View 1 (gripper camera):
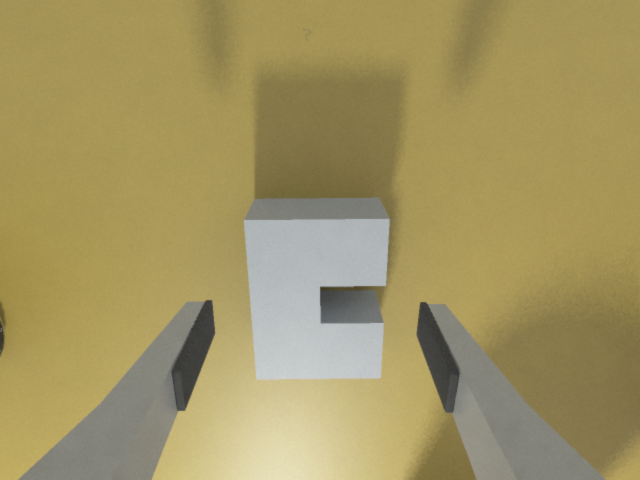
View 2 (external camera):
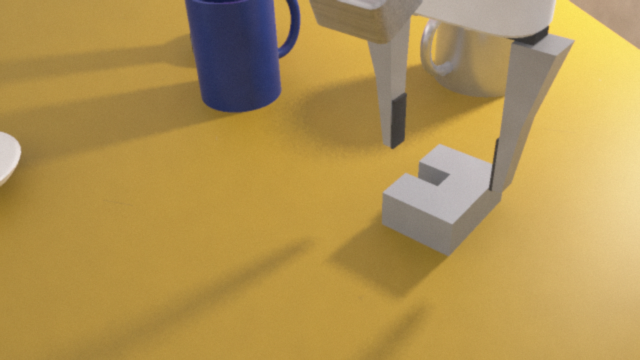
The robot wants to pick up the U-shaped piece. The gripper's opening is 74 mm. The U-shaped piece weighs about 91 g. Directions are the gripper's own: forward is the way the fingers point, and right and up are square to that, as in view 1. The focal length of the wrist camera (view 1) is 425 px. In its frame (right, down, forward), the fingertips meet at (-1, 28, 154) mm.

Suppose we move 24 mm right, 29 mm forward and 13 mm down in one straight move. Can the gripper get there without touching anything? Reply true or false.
false

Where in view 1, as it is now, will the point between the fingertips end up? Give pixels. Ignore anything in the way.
(371, 308)

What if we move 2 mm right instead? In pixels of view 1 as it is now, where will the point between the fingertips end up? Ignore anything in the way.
(321, 317)

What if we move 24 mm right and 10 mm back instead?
(387, 334)
